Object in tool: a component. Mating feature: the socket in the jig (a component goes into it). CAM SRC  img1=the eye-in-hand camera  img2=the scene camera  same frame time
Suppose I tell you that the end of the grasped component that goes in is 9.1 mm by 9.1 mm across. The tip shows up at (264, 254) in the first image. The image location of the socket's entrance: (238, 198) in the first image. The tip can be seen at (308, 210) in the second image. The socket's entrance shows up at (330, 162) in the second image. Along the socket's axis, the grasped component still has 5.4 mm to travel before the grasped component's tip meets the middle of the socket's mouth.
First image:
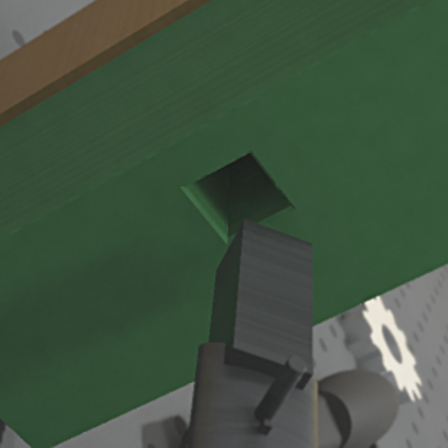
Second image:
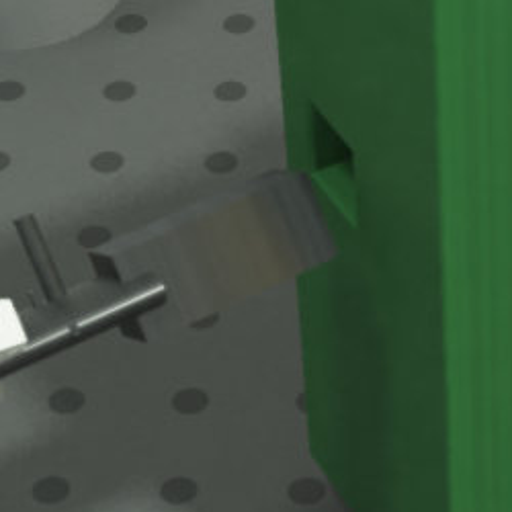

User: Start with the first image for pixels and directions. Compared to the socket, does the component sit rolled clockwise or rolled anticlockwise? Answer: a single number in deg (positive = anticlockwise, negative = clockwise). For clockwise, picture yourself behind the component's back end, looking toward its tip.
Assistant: 34
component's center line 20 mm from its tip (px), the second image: (127, 292)
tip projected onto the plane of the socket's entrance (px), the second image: (356, 192)
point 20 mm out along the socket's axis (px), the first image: (236, 304)
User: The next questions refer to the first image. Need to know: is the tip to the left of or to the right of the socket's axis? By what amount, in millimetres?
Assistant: 3.2 mm right
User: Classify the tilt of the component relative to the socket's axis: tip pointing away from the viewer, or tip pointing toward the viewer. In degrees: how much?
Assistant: 3° toward
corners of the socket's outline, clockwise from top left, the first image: (185, 188), (249, 154), (290, 208), (227, 240)
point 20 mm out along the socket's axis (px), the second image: (150, 228)
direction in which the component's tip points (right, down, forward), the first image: [0.09, -0.55, 0.83]
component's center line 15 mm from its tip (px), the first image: (259, 345)
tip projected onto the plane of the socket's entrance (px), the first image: (263, 228)
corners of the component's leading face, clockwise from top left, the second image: (278, 169), (306, 171), (338, 253), (309, 248)
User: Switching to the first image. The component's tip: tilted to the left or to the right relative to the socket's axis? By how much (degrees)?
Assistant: 3° right
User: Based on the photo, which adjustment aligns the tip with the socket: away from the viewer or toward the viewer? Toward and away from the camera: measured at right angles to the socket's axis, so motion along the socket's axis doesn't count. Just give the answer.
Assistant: toward
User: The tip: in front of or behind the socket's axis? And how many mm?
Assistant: 4.7 mm behind
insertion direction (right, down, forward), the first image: [0.05, -0.50, 0.86]
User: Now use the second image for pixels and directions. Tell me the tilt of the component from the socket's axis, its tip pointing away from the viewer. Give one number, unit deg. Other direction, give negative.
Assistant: -2
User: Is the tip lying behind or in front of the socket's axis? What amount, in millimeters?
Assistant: 4.3 mm in front
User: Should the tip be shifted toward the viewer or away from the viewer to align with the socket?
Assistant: away
